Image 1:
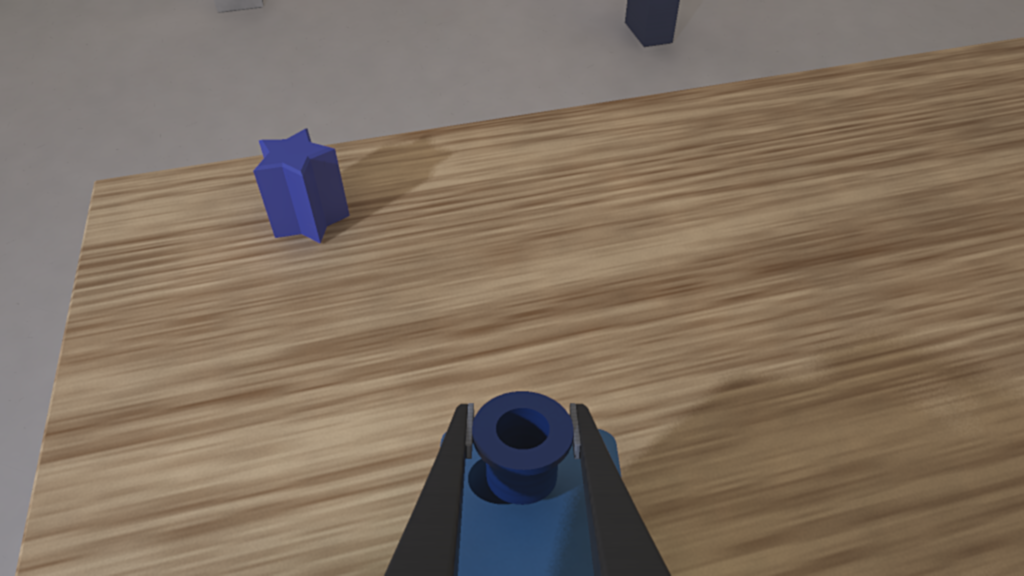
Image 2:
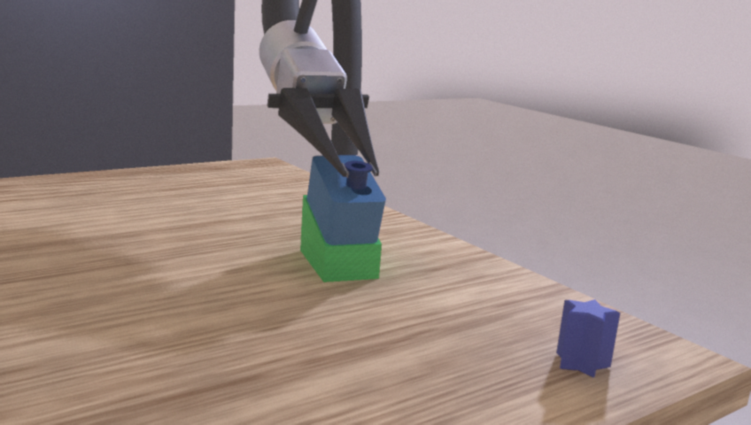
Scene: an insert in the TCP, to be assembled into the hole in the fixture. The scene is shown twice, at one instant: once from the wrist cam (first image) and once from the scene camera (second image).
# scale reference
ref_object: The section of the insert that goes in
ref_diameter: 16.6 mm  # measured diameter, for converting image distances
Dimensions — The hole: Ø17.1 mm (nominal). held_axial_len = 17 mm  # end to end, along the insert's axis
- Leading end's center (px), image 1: [521, 474]
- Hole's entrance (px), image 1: [503, 477]
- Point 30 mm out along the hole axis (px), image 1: [503, 377]
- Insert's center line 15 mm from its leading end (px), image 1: [522, 432]
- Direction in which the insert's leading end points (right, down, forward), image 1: [0.00, 0.77, 0.64]
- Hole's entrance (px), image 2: [361, 189]
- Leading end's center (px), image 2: [356, 185]
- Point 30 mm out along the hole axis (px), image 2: [367, 156]
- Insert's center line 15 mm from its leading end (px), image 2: [358, 167]
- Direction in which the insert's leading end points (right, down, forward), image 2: [-0.11, 0.91, 0.40]
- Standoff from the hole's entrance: 3.1 mm
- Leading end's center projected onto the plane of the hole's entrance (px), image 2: [355, 188]
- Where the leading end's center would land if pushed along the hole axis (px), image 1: [521, 484]

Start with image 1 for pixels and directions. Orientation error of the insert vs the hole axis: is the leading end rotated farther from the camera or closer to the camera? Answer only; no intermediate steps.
Farther

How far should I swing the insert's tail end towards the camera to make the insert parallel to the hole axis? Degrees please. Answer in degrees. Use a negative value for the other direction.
-9

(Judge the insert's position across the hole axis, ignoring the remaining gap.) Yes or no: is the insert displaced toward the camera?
Yes

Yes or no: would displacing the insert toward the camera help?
No

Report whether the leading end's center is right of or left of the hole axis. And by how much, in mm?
Right, 4.4 mm

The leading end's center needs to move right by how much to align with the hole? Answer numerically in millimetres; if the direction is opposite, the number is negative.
-4.4

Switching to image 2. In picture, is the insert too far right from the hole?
No
